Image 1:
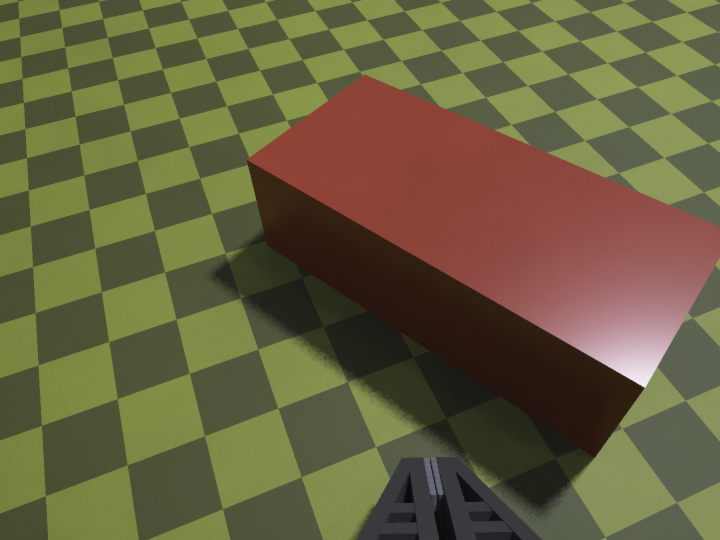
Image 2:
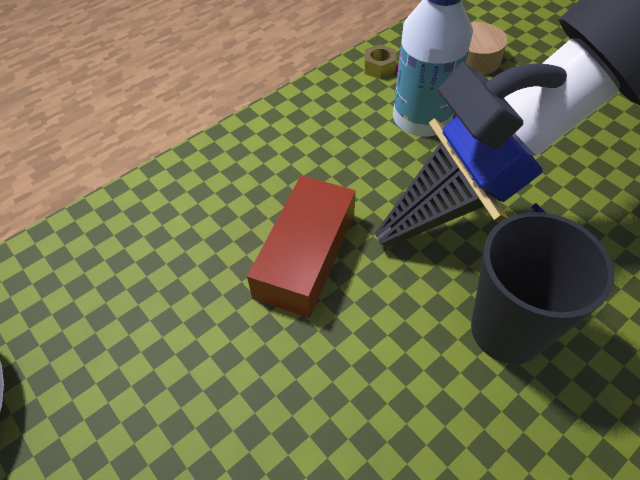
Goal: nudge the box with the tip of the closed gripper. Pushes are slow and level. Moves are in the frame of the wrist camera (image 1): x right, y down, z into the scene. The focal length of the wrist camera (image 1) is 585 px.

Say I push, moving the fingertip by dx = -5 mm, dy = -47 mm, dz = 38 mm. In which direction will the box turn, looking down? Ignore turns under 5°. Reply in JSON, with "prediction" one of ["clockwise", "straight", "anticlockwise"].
{"prediction": "clockwise"}

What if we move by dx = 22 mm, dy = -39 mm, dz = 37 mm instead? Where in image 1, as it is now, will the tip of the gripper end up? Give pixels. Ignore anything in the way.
[497, 287]

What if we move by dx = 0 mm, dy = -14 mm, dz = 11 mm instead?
[423, 398]

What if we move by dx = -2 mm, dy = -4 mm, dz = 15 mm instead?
[413, 442]
